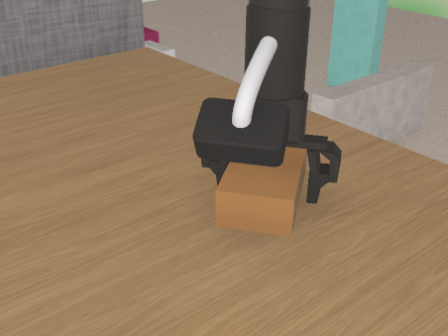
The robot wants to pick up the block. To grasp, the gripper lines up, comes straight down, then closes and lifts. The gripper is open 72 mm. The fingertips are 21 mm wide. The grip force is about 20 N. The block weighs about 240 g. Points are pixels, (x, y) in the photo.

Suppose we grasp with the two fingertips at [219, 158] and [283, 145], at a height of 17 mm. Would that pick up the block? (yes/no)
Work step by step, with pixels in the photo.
Way in: clear.
The fingers overlap it by 18 mm from their tips.
They only catch its edge, so the first finger pushes it aside.
Answer: no
